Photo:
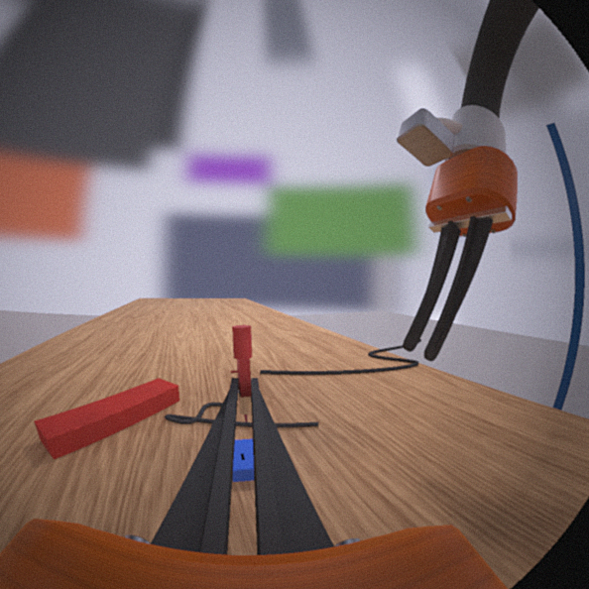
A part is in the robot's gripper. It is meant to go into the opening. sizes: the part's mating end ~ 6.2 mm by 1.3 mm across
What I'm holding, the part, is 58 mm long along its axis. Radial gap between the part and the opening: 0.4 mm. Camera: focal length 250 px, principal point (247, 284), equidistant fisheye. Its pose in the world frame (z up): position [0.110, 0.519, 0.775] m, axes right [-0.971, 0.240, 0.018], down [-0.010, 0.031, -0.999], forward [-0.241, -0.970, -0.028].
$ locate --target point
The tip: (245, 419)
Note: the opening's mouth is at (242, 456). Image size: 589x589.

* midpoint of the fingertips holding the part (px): (244, 383)
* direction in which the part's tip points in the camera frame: [0.04, 1.00, -0.03]
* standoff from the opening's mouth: 29.6 mm
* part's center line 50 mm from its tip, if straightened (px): (247, 341)
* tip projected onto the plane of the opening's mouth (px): (245, 455)
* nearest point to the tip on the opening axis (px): (243, 421)
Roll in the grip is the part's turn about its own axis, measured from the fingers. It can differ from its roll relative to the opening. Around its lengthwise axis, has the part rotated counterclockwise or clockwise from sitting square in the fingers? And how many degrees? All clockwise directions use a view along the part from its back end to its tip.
Hard to tell from this view: probably between 4.0° clockwise and 36.0° counterclockwise. A closer look or another angle would help.
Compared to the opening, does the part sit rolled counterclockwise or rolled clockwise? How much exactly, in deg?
Can't tell exactly from this view: somewhere between 34.0° clockwise and 6.0° counterclockwise. A closer look or another angle would help.
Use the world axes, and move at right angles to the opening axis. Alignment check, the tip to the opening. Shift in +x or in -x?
+x
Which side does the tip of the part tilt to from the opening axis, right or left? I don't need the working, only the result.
right
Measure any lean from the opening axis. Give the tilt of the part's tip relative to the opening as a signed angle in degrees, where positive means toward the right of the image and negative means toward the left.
+3.2°
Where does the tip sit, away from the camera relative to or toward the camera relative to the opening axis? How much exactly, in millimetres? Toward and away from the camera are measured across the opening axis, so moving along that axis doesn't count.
away, 2.0 mm
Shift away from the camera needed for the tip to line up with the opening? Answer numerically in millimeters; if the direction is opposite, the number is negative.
-2.0
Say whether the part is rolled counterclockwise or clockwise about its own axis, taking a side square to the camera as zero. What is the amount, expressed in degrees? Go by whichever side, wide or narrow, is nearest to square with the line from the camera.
Can't tell exactly from this view: probably between 4.0° clockwise and 36.0° counterclockwise. A closer look or another angle would help.
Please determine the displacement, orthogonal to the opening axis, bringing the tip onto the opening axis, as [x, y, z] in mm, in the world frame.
[2.0, 1.5, 0.0]
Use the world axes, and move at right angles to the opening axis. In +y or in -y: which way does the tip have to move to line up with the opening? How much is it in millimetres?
+y, 1.5 mm
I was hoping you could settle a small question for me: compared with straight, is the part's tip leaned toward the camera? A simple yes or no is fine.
Yes
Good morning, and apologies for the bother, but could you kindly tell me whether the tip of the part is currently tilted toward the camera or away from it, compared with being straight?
Toward
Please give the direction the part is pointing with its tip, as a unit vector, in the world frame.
[-0.04, 0.07, -1.00]
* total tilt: 4.6°
